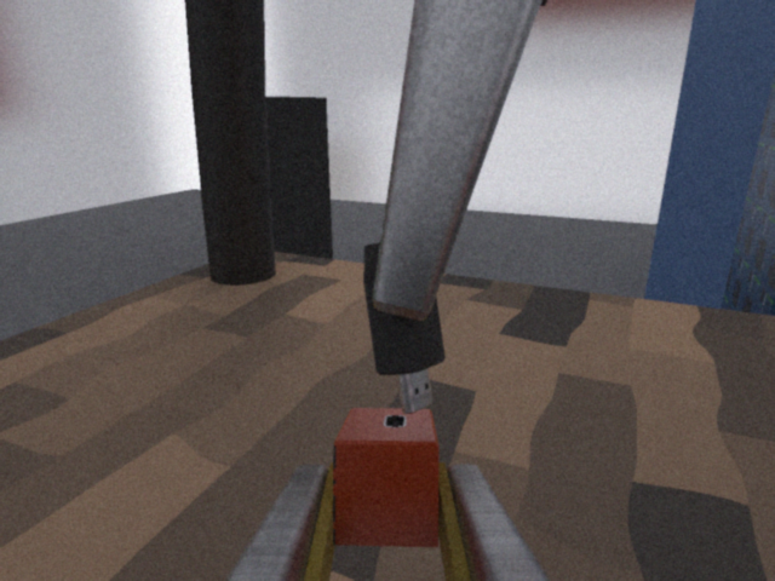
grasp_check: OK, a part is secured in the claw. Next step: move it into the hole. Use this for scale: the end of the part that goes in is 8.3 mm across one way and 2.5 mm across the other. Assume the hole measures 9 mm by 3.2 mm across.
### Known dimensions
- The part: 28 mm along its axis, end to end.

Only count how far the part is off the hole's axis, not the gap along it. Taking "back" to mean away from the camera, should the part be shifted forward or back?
back
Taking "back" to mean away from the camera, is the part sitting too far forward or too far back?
too far forward
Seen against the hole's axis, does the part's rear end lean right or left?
Left
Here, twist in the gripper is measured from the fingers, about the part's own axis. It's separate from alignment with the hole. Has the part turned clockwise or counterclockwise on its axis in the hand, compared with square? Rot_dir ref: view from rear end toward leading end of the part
Clockwise
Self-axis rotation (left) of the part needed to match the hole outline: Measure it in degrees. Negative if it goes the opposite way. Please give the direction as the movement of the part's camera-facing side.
-29
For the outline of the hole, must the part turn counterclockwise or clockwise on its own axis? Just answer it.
Counterclockwise
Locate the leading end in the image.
x=418, y=408
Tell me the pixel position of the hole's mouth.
x=395, y=421
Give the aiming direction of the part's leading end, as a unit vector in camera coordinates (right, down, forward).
[0.14, 0.99, -0.01]
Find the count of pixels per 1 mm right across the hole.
5.6
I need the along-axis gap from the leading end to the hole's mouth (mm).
3.3 mm
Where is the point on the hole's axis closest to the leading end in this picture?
x=395, y=402
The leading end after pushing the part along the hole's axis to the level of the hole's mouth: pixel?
x=418, y=427
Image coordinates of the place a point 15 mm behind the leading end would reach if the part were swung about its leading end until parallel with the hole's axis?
x=418, y=320
